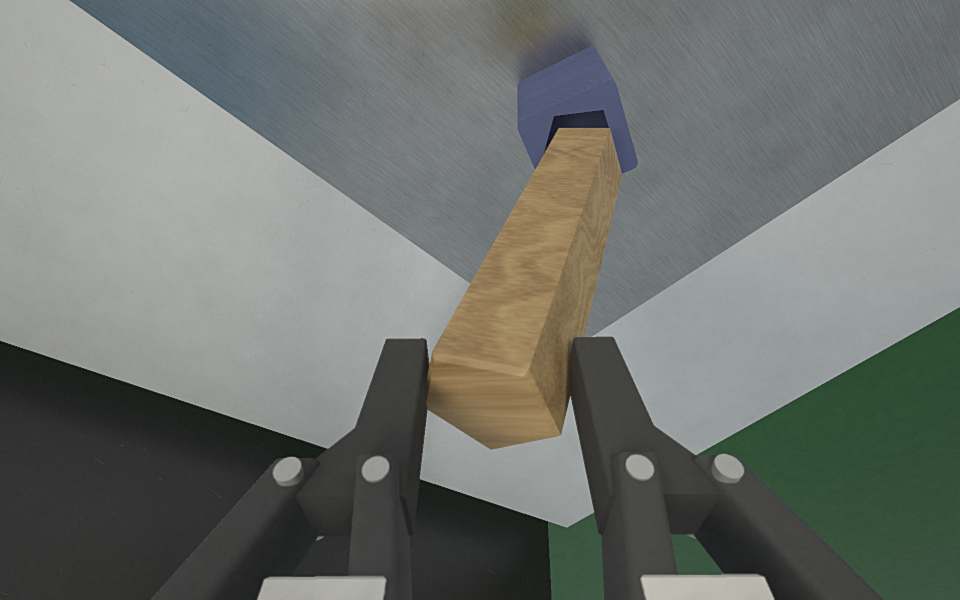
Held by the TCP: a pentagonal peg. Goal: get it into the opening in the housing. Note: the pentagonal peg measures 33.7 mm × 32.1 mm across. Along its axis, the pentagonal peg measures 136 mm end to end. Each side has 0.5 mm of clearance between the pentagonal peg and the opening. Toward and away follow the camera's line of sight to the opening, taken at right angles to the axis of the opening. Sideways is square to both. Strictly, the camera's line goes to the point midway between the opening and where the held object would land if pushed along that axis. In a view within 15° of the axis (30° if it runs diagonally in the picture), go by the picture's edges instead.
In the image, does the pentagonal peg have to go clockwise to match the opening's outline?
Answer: No.

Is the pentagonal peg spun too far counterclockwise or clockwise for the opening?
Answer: Clockwise

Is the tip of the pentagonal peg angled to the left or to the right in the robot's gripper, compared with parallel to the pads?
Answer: Right

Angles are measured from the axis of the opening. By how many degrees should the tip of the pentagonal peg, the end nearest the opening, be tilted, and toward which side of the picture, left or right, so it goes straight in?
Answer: 14.4° to the left

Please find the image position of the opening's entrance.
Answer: [578, 145]

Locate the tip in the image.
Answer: [583, 160]

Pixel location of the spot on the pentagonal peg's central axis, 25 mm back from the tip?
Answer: [573, 185]

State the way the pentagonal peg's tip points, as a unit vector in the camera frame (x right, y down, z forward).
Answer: [0.32, -0.62, 0.71]

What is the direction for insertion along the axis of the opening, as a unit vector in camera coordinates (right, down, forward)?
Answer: [0.06, -0.65, 0.76]

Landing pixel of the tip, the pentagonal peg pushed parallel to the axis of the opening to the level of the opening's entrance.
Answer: [579, 145]

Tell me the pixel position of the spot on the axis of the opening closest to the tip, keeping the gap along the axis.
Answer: [582, 160]

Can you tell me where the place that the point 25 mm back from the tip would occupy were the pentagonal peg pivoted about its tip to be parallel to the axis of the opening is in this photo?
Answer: [590, 186]
